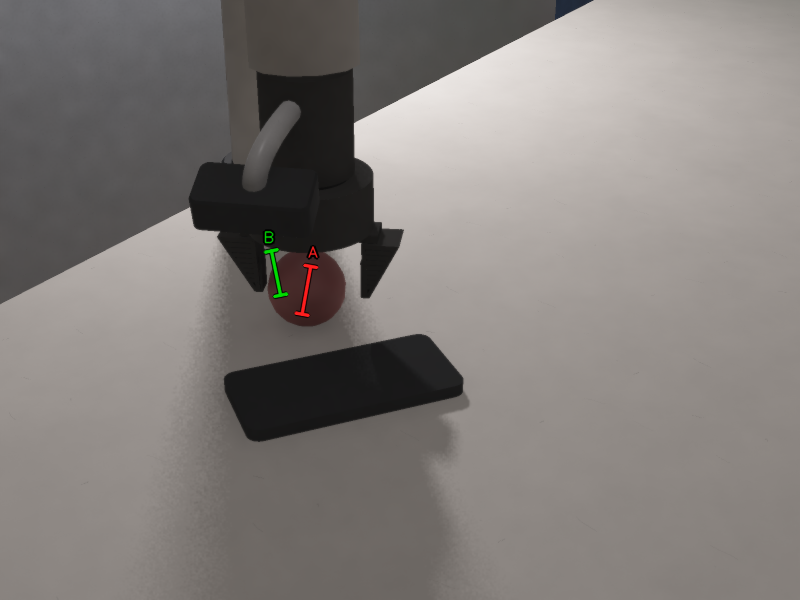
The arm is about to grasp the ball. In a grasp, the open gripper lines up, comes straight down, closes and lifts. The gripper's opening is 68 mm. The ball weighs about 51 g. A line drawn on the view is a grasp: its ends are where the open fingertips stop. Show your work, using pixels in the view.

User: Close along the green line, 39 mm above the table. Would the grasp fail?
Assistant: Open fingertips: [271, 250] and [280, 295]
Way in: clear.
The fingers overlap it by 11 mm from their tips.
They meet a corner or a slope.
That's too steep for friction to hold.
Answer: Yes
